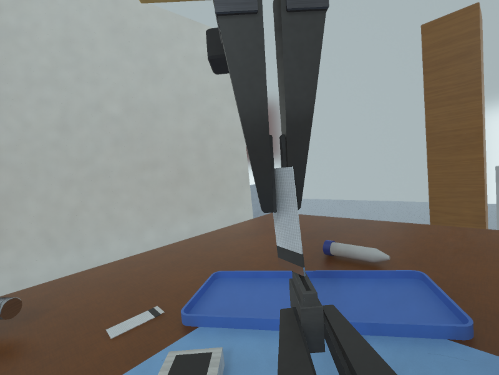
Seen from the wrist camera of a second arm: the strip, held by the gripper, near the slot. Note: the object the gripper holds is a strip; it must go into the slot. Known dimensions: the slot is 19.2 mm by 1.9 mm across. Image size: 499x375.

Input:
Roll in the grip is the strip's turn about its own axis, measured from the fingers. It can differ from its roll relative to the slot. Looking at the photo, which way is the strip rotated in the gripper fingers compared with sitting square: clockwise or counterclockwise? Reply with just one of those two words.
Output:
counterclockwise

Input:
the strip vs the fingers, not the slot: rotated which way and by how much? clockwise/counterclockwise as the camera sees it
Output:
counterclockwise, 30°

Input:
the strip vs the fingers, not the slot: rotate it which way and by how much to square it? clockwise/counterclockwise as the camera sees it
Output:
clockwise, 30°

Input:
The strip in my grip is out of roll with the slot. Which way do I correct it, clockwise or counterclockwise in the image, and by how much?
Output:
Clockwise, by 30°.

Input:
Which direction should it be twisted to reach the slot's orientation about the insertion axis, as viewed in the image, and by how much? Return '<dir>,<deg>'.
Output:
clockwise,30

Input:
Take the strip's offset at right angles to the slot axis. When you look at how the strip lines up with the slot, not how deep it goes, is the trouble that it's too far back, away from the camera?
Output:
Yes

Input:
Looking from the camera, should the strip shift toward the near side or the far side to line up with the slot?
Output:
Near side

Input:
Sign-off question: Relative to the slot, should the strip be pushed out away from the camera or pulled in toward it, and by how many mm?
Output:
In toward the camera, 7.7 mm

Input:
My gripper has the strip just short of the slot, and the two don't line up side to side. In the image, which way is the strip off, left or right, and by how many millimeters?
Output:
Left, 5.1 mm

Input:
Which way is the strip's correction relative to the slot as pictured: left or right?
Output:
Right

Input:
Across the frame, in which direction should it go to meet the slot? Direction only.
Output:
right

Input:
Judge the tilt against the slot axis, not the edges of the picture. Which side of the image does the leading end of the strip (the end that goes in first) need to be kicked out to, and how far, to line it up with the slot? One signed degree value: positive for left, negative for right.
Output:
3°

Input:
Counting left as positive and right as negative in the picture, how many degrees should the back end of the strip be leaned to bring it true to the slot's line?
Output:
-3°
